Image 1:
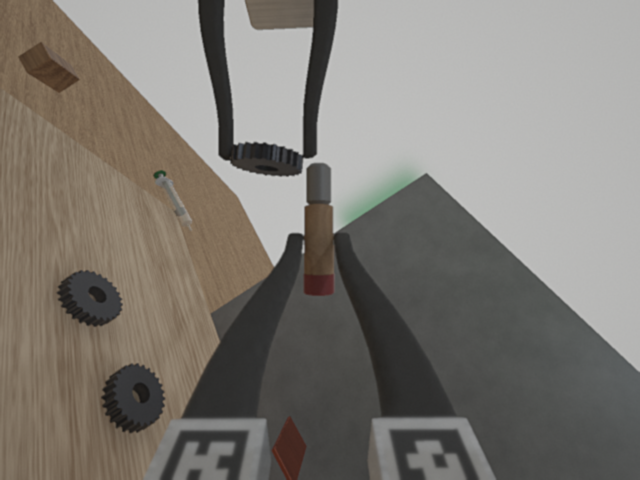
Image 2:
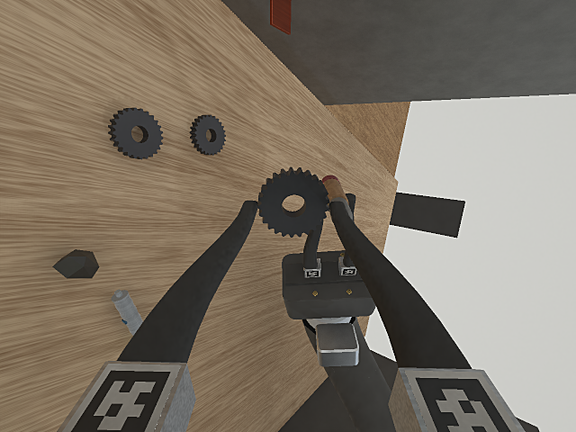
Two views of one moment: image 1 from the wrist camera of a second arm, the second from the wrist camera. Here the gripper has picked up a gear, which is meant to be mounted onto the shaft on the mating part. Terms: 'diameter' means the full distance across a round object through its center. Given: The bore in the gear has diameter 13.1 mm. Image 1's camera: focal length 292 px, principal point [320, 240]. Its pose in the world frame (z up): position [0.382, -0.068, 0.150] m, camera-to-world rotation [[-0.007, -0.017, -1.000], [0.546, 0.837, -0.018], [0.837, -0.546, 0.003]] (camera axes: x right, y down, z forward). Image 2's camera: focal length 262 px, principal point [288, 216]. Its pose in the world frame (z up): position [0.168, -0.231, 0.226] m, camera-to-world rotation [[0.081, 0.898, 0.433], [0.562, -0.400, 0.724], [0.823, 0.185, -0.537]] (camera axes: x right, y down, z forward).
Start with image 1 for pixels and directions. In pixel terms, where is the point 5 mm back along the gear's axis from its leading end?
[267, 159]
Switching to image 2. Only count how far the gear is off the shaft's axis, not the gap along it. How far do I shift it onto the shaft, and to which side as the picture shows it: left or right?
26 mm to the right
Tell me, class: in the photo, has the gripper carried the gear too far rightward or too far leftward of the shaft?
It has carried it too far leftward.
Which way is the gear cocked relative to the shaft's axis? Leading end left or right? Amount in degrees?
left, 5°
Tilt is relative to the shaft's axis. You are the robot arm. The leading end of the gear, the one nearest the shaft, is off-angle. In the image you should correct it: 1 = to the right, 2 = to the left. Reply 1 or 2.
1
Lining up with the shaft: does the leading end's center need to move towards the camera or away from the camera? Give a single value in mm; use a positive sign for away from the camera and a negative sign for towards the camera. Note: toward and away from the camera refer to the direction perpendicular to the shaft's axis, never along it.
18
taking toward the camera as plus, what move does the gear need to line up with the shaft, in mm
-18 mm
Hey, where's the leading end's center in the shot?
[292, 200]
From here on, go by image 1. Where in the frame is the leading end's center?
[266, 168]
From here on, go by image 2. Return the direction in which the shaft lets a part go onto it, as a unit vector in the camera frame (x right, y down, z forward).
[0.02, -0.44, 0.90]
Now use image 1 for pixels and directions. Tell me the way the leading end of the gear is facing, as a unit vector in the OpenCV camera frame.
[-0.09, 1.00, -0.01]
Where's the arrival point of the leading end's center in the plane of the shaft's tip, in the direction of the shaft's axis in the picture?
[266, 172]
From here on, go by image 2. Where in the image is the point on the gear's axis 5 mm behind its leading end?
[293, 204]
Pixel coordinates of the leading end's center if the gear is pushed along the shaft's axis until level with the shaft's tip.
[292, 199]
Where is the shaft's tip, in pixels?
[342, 218]
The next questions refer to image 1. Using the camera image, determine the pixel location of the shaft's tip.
[318, 164]
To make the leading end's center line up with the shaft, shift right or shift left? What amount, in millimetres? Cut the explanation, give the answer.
right, 27 mm
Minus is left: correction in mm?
27 mm
